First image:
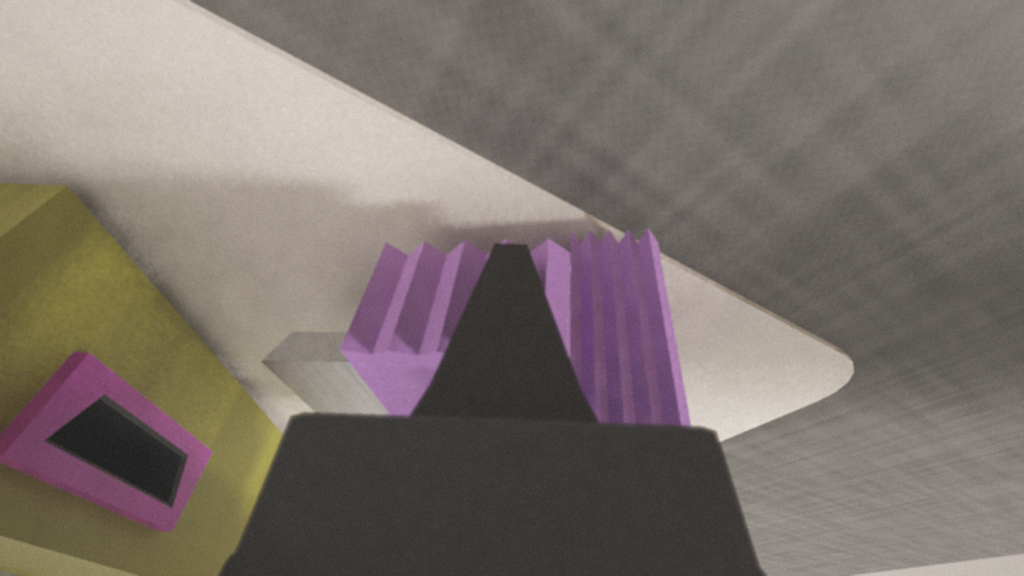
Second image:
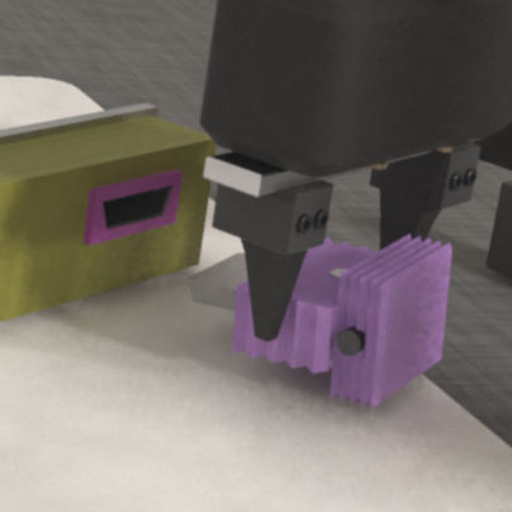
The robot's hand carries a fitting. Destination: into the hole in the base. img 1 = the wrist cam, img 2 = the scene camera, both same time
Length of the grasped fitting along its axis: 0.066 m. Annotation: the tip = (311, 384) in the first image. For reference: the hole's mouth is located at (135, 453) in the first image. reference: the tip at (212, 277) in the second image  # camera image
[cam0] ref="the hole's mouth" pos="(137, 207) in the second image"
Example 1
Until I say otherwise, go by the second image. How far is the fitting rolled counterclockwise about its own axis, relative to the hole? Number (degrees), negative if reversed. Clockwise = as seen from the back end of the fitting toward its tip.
+2
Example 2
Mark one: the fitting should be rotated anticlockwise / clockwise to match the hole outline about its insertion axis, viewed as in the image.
clockwise
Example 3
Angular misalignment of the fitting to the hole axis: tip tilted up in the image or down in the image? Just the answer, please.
down
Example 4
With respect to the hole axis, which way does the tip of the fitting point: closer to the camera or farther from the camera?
closer
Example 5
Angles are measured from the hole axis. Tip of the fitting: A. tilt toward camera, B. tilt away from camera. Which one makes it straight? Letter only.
B
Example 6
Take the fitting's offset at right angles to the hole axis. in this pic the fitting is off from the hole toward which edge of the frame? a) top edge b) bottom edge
b
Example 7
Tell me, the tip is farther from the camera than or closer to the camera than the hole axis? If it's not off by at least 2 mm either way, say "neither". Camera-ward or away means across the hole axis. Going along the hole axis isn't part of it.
farther
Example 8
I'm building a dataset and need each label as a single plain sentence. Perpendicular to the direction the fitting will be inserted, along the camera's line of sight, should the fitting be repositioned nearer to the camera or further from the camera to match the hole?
It should be repositioned nearer to the camera.
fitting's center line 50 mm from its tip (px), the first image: (561, 393)
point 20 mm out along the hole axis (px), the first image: (244, 456)
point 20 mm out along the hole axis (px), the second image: (188, 227)
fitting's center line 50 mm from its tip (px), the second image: (365, 312)
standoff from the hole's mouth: 28.8 mm
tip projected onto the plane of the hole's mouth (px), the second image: (138, 247)
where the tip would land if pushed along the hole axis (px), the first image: (167, 379)
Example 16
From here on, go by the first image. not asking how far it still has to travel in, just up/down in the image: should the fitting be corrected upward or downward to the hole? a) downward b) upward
a
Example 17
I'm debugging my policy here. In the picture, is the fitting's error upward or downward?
Upward
